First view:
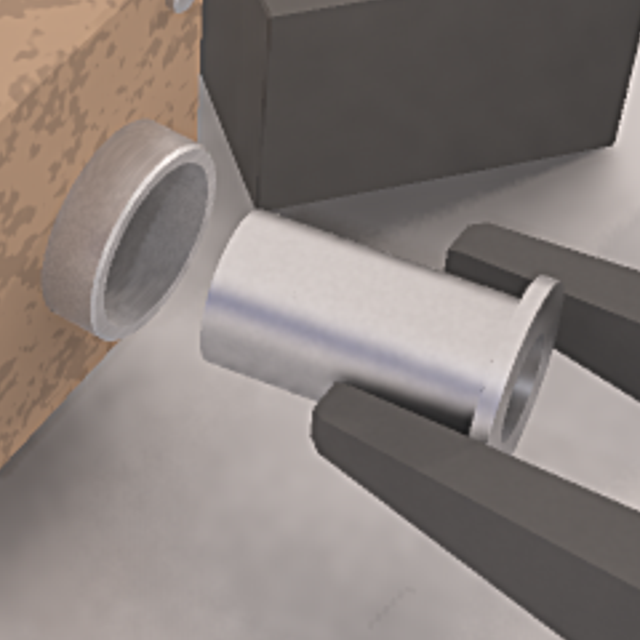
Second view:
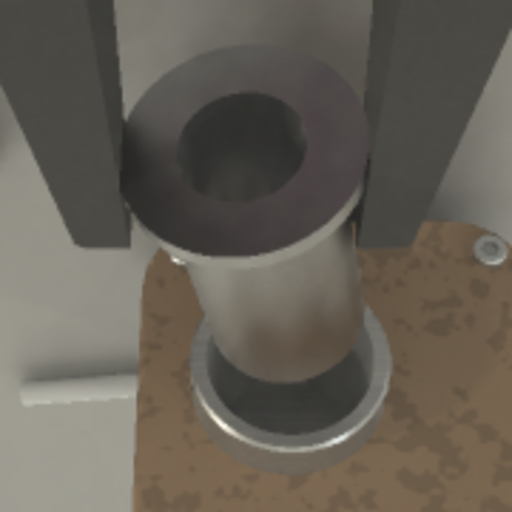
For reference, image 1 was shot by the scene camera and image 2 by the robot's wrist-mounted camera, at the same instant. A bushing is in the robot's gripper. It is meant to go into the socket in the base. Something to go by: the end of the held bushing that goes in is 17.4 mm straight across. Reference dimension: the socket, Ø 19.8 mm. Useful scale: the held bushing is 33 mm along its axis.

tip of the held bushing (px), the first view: (234, 286)
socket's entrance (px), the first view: (157, 245)
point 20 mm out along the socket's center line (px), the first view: (311, 327)
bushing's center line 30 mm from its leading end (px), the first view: (494, 378)
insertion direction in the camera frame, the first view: [-0.83, -0.47, 0.31]
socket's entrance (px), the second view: (290, 357)
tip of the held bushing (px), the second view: (286, 311)
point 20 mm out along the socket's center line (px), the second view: (295, 269)
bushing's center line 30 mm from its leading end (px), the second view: (246, 164)
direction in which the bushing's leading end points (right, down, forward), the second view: [0.15, 0.51, 0.85]
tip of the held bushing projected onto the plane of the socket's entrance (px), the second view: (284, 351)
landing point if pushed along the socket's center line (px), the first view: (160, 246)
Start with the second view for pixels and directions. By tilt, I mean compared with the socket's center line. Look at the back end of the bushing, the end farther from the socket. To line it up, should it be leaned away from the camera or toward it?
Away
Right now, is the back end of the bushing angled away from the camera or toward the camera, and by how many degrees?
Toward the camera, 2 degrees
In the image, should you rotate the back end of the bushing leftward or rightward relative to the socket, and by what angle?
Rightward, 9°
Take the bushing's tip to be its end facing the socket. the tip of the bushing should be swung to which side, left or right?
left
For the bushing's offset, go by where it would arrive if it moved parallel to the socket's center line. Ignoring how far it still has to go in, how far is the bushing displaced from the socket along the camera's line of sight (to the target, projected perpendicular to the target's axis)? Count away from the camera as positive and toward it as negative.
+0.7 mm
